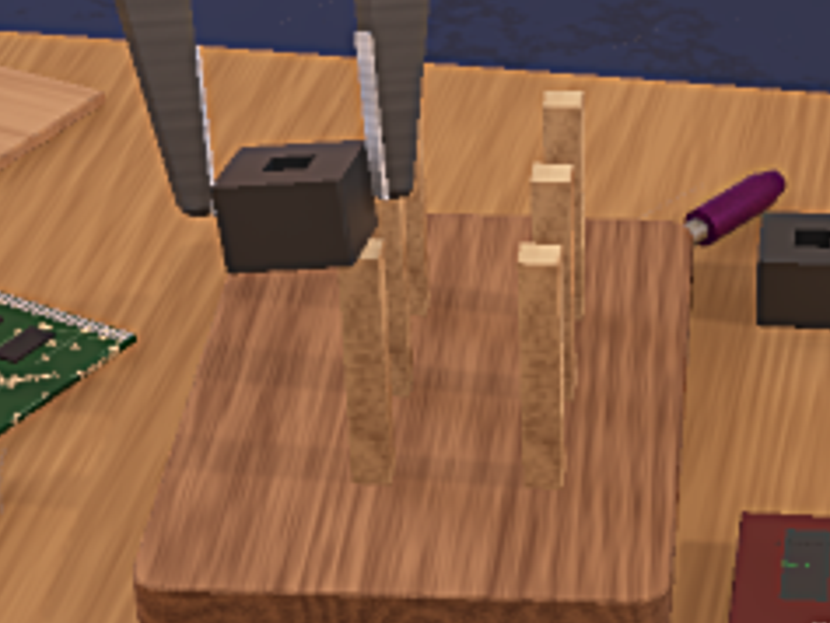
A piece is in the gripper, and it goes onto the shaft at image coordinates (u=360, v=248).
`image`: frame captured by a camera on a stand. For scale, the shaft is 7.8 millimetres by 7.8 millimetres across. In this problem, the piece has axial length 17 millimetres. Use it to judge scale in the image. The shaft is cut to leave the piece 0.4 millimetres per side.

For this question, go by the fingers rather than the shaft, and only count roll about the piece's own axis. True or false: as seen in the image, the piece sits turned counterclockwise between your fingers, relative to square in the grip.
False
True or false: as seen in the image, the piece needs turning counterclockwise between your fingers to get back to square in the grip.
True
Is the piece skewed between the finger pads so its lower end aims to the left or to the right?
Right
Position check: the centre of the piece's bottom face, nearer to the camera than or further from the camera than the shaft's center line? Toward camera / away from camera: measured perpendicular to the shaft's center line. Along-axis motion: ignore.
Nearer
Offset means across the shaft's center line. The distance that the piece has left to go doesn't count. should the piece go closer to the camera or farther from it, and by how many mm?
farther from the camera, 5.7 mm
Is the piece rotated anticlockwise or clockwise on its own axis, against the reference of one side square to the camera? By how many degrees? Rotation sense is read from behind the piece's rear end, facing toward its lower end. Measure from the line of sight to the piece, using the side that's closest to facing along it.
Clockwise, 15°
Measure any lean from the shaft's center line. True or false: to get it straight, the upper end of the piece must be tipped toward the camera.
True
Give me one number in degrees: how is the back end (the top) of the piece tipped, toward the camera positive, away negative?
-10°
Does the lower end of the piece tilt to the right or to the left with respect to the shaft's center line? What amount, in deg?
Right, 5°
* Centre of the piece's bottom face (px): [303, 249]
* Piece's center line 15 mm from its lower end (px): [290, 172]
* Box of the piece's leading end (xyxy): [224, 223, 380, 275]
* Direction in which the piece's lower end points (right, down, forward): [0.08, 0.89, 0.45]
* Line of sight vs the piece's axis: 72°
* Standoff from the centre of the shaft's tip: 3.4 mm
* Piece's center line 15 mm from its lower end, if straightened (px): [298, 176]
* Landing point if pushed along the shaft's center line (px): [305, 264]
